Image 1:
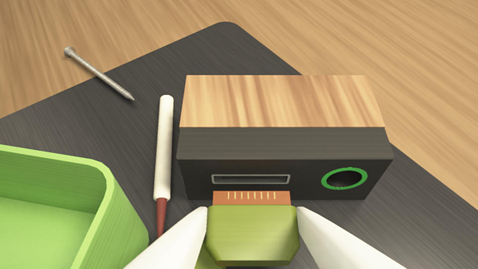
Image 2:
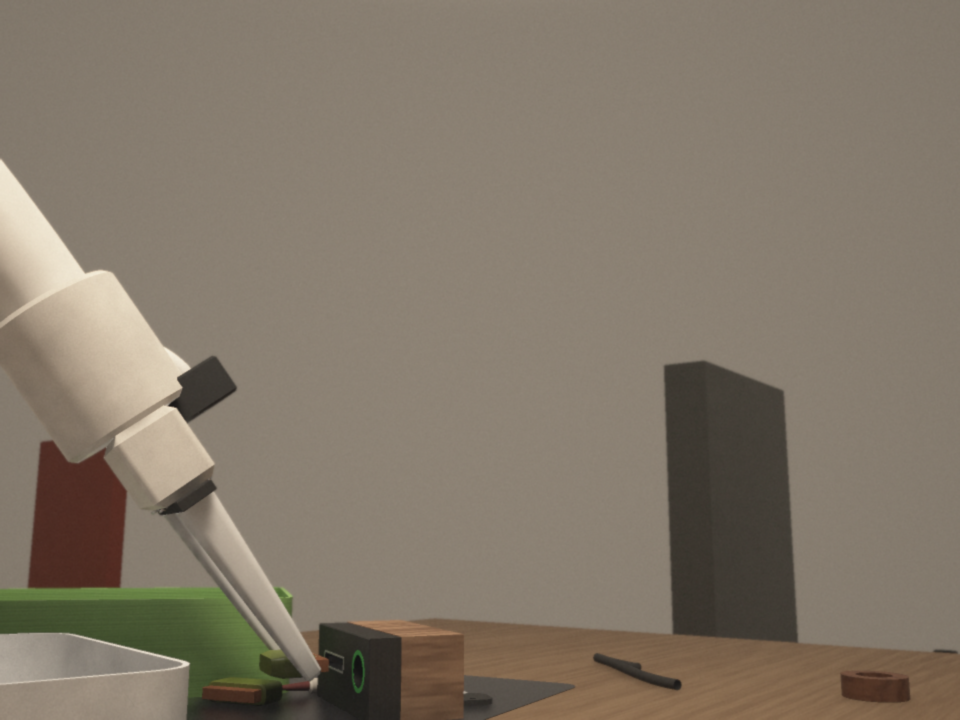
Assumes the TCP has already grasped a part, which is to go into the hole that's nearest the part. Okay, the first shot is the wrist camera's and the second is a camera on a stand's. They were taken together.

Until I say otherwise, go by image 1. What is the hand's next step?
It's lined up and straight, so push it straight in.
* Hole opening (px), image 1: [250, 179]
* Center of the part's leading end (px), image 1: [251, 193]
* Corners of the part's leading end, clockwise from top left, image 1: [213, 190], [289, 190], [287, 196], [214, 197]
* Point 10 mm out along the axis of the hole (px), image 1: [251, 198]
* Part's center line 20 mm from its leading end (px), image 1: [252, 236]
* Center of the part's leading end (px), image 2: [320, 661]
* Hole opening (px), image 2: [333, 661]
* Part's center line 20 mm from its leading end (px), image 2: [284, 663]
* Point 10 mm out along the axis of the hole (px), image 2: [316, 662]
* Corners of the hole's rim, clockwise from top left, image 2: [325, 651], [343, 658], [342, 671], [324, 663]
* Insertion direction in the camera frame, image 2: [0.91, 0.08, 0.40]
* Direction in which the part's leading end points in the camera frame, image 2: [0.91, 0.07, 0.40]
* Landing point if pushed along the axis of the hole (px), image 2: [333, 661]
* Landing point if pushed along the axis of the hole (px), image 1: [250, 179]
